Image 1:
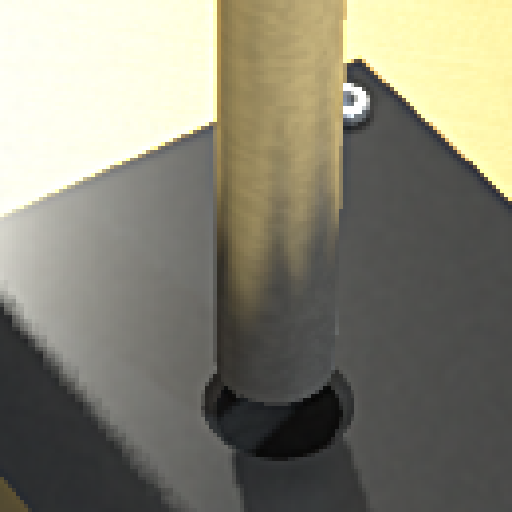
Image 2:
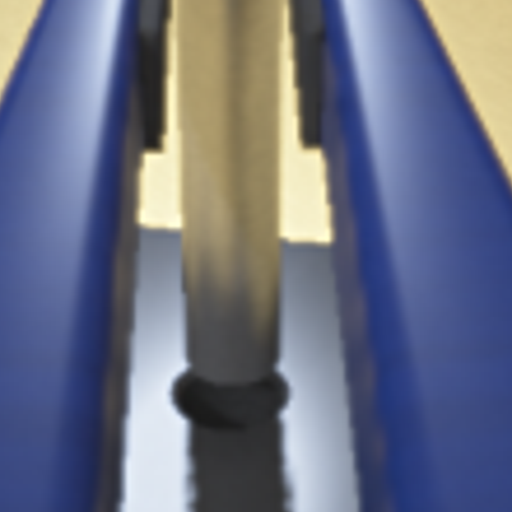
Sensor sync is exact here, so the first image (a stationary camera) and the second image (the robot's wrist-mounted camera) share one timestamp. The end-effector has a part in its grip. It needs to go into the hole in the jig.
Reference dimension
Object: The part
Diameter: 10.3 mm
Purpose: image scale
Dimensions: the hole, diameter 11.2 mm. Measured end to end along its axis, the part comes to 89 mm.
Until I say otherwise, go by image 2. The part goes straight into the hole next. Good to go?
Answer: Yes. It's lined up and straight, so guide it straight in.
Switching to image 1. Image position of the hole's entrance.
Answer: [278, 403]
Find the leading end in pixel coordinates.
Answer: [275, 360]
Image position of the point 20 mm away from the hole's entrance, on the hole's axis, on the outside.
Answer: [280, 238]
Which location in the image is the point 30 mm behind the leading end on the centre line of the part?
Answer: [279, 99]
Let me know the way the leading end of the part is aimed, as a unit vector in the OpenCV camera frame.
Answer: [0.01, 0.74, 0.67]
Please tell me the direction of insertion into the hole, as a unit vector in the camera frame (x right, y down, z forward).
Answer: [0.01, 0.74, 0.67]
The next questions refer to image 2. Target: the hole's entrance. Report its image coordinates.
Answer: [229, 393]
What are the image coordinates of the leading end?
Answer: [232, 355]
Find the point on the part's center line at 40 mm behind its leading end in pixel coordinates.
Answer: [229, 36]
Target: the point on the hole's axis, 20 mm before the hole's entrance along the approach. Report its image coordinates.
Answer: [227, 251]
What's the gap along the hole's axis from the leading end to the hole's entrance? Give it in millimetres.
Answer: 6 mm
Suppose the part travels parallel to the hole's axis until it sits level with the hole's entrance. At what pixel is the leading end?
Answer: [233, 393]
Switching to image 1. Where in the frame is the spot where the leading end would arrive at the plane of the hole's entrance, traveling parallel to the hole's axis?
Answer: [274, 405]
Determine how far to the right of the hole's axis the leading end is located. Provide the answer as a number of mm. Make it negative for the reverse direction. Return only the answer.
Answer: 0
